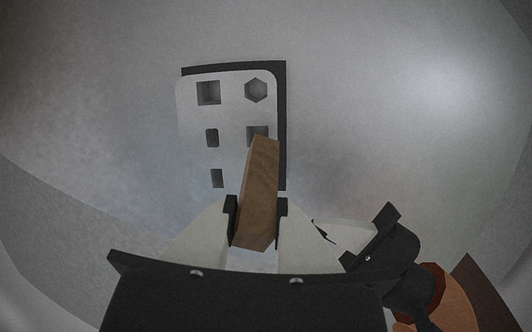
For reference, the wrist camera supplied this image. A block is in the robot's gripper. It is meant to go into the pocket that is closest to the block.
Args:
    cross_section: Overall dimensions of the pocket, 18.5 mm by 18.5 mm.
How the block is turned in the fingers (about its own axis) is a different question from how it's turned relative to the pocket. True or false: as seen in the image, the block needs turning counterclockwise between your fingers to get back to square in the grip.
True
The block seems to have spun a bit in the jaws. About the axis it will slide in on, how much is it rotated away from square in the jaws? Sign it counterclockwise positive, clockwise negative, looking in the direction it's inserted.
-18°
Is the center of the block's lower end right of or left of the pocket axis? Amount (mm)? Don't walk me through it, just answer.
Right, 6 mm
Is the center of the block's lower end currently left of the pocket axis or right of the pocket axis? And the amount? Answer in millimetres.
Right, 6 mm
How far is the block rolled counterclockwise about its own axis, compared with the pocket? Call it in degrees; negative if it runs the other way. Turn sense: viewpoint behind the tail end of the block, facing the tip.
-21
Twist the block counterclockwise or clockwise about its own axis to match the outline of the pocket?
Counterclockwise
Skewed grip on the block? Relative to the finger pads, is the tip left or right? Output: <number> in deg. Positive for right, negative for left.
1
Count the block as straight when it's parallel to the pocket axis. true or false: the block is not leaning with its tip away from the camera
true
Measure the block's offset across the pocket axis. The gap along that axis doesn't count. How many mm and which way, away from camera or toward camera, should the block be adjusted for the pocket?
1 mm away from the camera.
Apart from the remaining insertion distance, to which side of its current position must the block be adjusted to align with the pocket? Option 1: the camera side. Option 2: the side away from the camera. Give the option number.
2
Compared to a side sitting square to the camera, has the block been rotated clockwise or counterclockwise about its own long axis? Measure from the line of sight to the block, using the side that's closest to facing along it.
Clockwise
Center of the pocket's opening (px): [257, 136]
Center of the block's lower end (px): [263, 146]
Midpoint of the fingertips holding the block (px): [256, 203]
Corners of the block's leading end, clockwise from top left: [255, 133], [279, 141], [270, 159], [247, 152]
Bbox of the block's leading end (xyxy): [247, 133, 279, 159]
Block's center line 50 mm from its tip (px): [256, 202]
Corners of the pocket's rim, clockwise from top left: [245, 126], [268, 125], [268, 147], [246, 147]
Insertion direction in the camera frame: [0.02, -0.39, 0.92]
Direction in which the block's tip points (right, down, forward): [0.07, -0.67, 0.74]
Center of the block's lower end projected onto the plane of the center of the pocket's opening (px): [264, 136]
